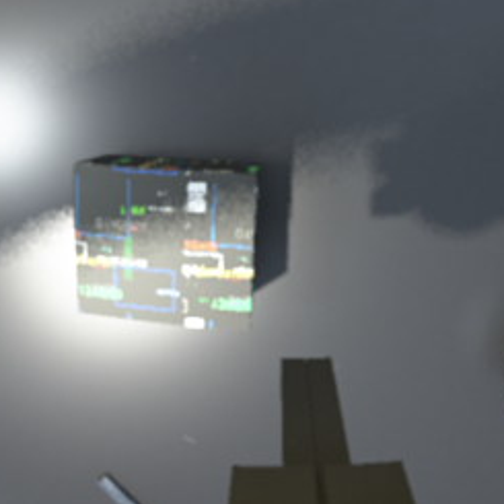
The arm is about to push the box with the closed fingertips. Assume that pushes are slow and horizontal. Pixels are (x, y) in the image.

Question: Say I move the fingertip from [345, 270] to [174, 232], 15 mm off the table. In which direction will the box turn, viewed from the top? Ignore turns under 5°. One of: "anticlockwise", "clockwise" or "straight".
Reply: straight
